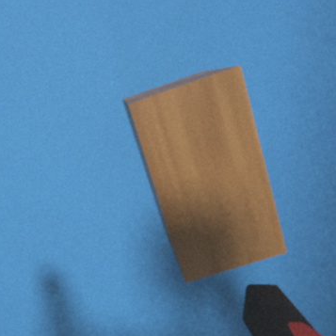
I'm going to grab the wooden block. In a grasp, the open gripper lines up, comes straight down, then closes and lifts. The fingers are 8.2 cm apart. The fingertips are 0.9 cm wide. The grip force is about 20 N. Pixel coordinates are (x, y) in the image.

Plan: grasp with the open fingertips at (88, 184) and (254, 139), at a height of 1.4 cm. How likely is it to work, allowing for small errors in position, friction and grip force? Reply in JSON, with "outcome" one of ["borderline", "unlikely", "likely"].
{"outcome": "likely"}
